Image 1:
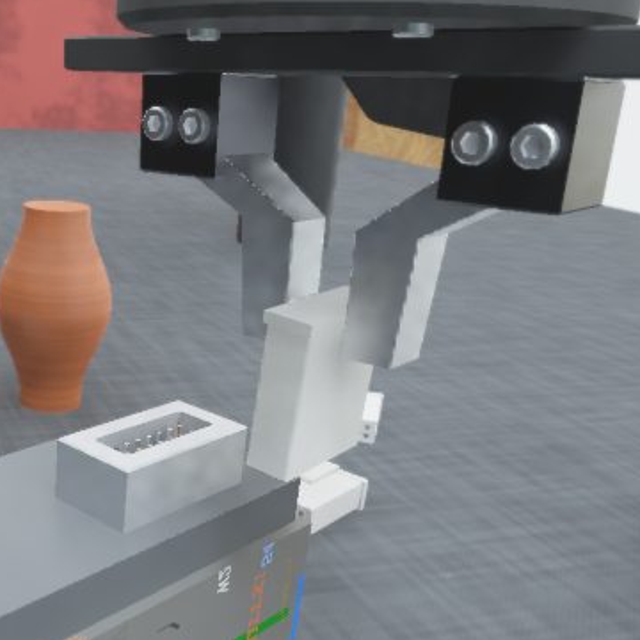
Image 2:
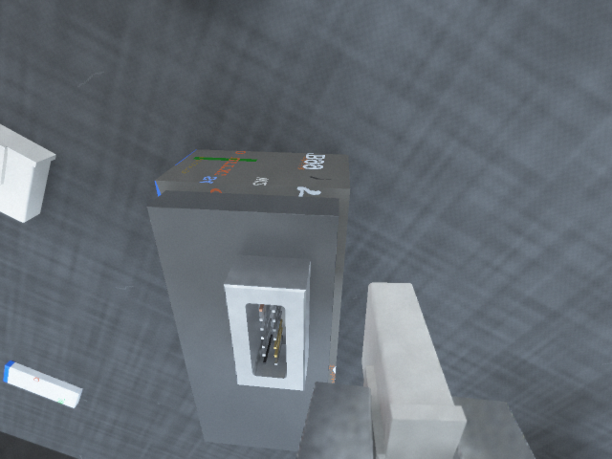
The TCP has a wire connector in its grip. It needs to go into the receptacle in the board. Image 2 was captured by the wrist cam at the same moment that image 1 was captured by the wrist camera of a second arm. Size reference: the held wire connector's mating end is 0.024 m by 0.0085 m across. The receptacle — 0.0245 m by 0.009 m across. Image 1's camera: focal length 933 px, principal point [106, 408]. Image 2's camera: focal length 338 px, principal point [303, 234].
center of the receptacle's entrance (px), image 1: [155, 431]
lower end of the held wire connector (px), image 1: [303, 454]
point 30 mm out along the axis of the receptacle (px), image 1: [168, 276]
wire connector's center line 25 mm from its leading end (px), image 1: [327, 321]
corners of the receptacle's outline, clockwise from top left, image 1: [92, 439], [180, 410], [214, 424], [127, 455]
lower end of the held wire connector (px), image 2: [384, 326]
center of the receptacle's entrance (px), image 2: [267, 343]
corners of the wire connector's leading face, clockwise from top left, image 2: [368, 281], [412, 282], [398, 363], [361, 362]
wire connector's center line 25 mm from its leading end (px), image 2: [410, 449]
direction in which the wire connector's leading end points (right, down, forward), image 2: [0.05, -0.51, 0.86]
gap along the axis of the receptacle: 2 mm
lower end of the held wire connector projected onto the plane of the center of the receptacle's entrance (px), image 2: [383, 320]
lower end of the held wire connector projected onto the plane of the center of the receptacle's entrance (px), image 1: [302, 463]
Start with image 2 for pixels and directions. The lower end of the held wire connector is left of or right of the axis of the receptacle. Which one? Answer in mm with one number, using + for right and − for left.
26
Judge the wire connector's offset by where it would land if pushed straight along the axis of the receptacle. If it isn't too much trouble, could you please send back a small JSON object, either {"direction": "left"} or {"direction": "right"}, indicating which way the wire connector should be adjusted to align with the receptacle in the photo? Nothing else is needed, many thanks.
{"direction": "left"}
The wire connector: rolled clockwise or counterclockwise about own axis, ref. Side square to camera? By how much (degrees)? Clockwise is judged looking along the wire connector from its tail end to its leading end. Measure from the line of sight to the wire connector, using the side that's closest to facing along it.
clockwise, 14 deg
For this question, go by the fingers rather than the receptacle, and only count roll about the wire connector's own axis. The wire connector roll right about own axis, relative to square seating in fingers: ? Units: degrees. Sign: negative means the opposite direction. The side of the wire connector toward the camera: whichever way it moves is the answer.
0
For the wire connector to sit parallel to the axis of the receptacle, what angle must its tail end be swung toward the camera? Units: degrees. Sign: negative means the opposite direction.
1
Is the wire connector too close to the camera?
Yes.
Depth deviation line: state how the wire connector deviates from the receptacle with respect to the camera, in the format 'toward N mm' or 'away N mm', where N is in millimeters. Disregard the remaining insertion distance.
toward 11 mm
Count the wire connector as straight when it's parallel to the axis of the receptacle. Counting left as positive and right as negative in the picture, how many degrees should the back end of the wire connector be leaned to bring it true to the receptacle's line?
3°
